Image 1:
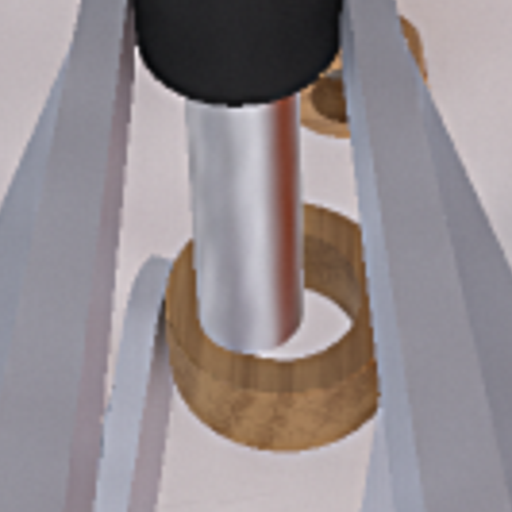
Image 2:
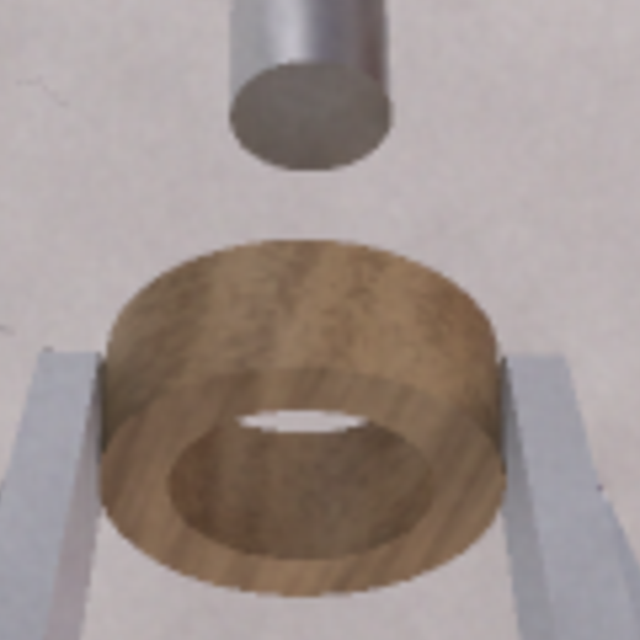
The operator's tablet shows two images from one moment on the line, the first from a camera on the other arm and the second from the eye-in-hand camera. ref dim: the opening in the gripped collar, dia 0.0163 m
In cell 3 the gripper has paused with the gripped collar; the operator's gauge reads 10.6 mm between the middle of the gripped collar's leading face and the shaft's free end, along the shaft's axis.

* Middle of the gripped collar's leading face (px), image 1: x=283, y=293
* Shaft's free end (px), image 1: x=251, y=309
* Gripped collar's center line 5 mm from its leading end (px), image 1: x=283, y=322
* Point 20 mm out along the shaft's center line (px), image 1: x=256, y=435
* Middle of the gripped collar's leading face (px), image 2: x=302, y=358
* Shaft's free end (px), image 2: x=311, y=117
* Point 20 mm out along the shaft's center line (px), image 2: x=316, y=367
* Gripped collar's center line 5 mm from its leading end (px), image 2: x=302, y=424
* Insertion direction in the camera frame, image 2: [-0.02, -0.70, 0.72]
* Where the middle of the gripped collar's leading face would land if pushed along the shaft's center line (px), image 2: x=300, y=231
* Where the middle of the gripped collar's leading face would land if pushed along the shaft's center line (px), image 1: x=281, y=224
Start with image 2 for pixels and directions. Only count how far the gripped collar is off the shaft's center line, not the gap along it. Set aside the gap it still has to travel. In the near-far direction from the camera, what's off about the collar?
It's too far from the camera.
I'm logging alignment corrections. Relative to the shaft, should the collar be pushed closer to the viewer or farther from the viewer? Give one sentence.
It should be pushed closer to the viewer.
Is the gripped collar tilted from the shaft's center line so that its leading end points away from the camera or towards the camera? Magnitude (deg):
Towards, 2°
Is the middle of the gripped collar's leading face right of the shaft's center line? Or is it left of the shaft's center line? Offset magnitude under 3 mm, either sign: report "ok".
ok
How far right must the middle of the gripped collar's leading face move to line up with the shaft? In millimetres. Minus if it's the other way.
1
